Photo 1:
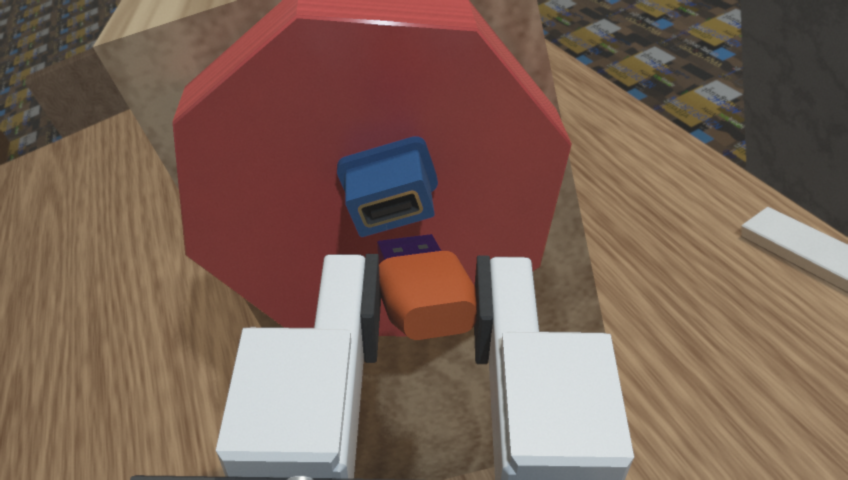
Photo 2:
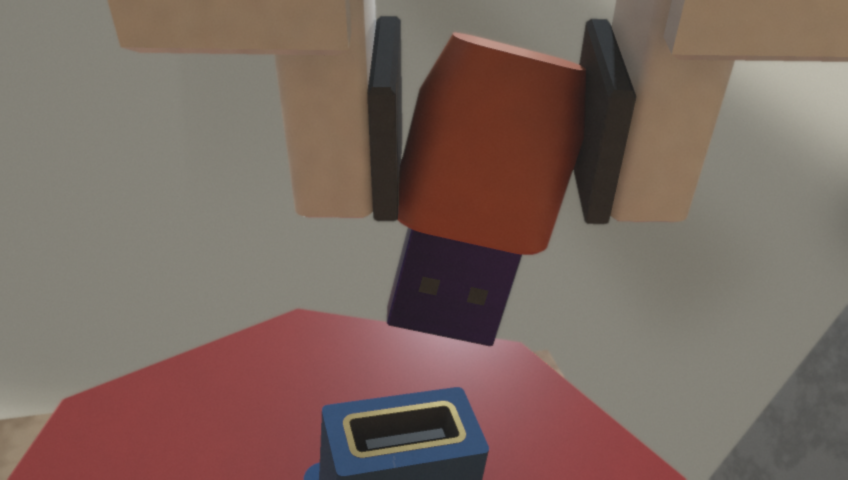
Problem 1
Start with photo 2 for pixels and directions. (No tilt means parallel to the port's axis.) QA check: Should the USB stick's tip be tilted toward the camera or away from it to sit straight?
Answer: The tip should be tilted 13° away from the camera.

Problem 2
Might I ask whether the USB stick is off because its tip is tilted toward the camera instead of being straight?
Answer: Yes

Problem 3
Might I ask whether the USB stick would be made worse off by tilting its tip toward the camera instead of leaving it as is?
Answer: Yes

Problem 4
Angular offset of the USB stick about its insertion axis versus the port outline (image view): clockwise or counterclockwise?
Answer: clockwise

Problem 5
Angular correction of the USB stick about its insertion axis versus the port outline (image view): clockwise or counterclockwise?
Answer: counterclockwise

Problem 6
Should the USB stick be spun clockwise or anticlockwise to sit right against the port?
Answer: anticlockwise

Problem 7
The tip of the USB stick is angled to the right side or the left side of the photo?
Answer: It is angled to the left side.

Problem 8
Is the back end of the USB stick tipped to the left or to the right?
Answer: right

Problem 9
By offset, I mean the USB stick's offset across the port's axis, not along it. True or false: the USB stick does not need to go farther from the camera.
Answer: True

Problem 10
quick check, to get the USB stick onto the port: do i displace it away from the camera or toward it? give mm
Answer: toward the camera, 1 mm

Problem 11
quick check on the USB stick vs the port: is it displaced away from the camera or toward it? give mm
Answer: away from the camera, 1 mm

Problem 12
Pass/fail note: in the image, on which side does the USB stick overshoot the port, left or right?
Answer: Right

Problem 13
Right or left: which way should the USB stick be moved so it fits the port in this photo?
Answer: left

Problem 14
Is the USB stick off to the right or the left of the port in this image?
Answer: The right
